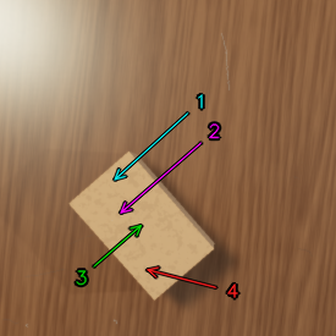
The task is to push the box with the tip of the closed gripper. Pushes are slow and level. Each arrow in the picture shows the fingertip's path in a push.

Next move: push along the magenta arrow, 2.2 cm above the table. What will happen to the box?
It slides, and turns counterclockwise by about 35° (seen from above).
